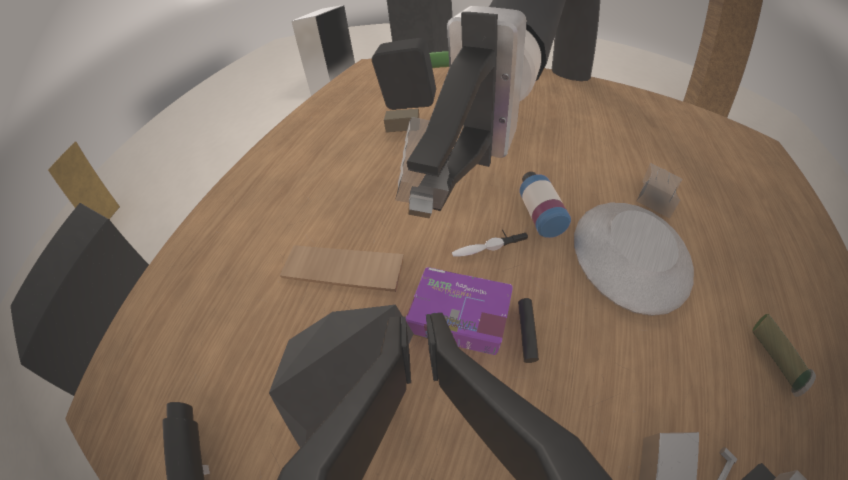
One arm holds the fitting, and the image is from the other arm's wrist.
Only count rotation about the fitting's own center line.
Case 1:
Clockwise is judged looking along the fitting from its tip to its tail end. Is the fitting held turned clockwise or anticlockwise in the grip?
clockwise
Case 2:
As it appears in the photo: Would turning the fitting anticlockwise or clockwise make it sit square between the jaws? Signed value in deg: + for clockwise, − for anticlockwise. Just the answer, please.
-18
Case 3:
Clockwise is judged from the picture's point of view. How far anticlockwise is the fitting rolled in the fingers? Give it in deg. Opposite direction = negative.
-18
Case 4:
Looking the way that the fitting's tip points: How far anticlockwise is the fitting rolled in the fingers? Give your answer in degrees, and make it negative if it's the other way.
18
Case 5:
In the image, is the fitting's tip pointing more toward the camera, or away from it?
toward
